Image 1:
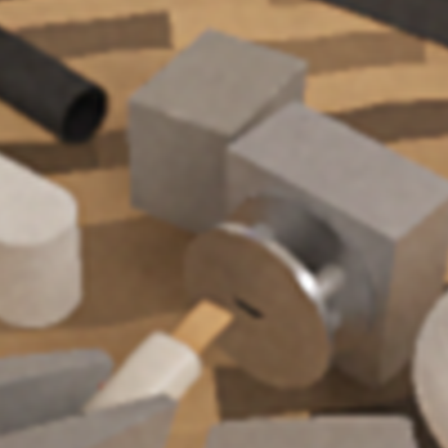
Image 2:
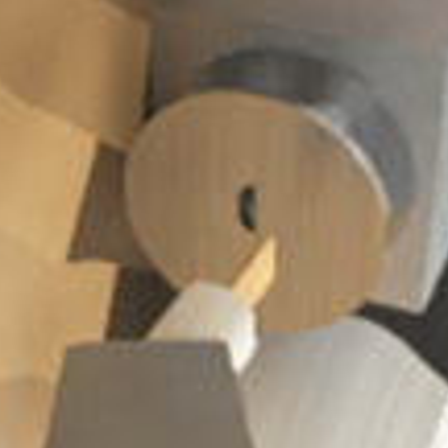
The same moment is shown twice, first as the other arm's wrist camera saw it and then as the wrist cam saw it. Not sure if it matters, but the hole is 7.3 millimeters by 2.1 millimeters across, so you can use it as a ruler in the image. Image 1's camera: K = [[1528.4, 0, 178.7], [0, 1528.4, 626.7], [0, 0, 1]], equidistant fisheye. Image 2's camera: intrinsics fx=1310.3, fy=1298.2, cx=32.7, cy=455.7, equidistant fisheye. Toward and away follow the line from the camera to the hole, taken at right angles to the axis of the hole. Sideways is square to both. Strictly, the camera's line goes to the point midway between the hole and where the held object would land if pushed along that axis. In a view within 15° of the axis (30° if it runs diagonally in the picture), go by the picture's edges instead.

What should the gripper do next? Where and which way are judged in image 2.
Swing the grasped fitting's back end 3° to the right and 6° toward the viewer, pivoting on its leading end. Shift the grasped fitting 5.3 mm to the left and 2.7 mm away from the viewer. Then push it straight in.
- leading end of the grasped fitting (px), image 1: (219, 310)
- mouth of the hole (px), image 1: (248, 309)
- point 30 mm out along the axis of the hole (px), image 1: (139, 397)
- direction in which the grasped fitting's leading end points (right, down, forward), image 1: [0.60, -0.71, 0.37]
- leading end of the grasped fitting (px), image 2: (268, 255)
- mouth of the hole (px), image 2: (247, 207)
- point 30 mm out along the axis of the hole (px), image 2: (147, 348)
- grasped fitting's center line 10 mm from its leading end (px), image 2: (230, 305)
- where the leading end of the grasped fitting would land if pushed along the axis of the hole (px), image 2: (292, 218)
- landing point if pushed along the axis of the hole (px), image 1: (249, 286)
